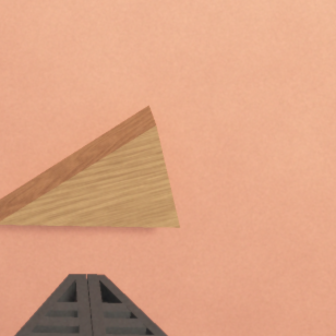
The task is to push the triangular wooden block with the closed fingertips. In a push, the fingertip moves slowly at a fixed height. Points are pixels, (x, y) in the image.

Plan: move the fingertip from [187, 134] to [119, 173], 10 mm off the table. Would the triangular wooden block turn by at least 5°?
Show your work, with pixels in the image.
In the image, it goes mostly left.
The center of mass is at [107, 182].
The push's line passes through the center of mass.
Pushing left, through the center of mass, slides it with almost no turn.
Answer: No.
